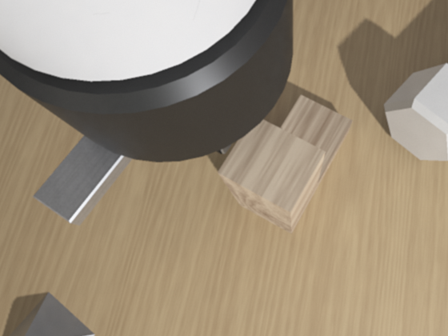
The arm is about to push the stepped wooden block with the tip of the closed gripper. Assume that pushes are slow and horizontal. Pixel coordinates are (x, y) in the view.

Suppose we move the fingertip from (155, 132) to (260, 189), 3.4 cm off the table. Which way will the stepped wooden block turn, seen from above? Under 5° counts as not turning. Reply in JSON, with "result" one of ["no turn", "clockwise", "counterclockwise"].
{"result": "counterclockwise"}

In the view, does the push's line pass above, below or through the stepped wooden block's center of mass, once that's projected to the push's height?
Below it
